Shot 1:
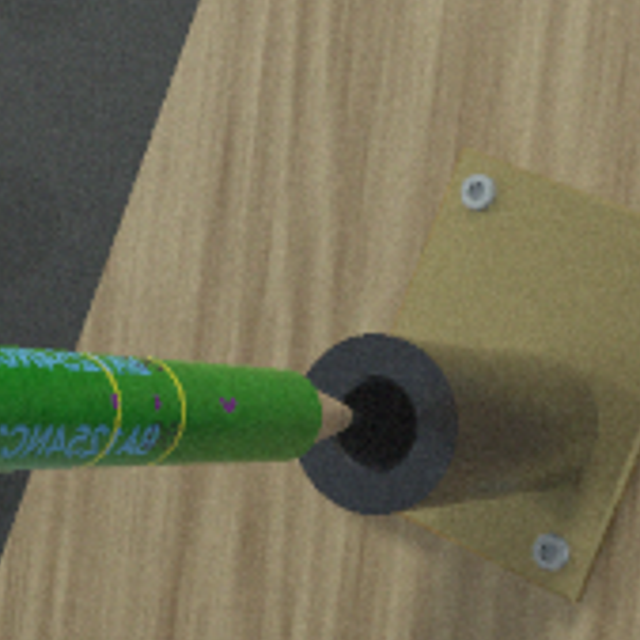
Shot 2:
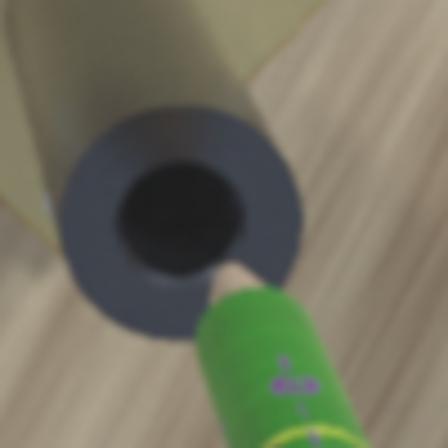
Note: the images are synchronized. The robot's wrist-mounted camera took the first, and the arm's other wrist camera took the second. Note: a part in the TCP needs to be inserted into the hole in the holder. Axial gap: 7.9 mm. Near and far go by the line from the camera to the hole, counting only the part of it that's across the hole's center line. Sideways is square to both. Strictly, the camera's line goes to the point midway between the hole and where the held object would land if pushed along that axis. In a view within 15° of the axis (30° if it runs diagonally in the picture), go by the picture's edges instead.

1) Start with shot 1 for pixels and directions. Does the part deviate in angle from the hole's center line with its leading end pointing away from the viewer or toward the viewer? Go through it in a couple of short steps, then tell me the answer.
Leading end at (358,417)
50 mm back along its center line: (49,409)
If it were straight, that would be at (65,417)
The difference has a component of 16.1 px away from the viewer
At about 11.17 px/mm, that's 16.1 / 11.17 = 1.4 mm
Its tail end leans asin(1.4 / 50) = 2° that way, so its leading end points toward the viewer
=> Toward
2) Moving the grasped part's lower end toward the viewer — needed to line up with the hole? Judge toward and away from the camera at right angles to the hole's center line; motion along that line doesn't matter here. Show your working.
Shot 1: leading end at (358,417), hole at (372,424)
Shot 2: leading end at (223,261), hole at (181,223)
Let g be the gap along the axis, d the offset away from shot 1's camera, and s the offset downward in shot 1
s ≈ -0.8 mm
In shot 1 it looks 1.5 mm out along the axis: 0.42 g + 0.91 d + 0.01 s = 1.5
In shot 2 it looks 3.8 mm out along the axis: 0.39 g - 0.6 d + 0.69 s = 3.8
Solving: g = 8.0 mm, d = -2.0 mm
=> No
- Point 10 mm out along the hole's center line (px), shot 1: (332,424)
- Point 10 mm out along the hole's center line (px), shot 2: (200,273)
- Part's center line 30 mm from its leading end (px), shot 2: (290,433)
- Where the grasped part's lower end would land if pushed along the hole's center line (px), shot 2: (207,222)
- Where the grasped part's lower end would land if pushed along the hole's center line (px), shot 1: (389,417)
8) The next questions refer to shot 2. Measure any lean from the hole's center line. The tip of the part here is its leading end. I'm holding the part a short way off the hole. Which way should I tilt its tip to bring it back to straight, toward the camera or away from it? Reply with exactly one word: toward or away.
toward
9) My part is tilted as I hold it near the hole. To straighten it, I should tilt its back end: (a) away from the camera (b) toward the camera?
a
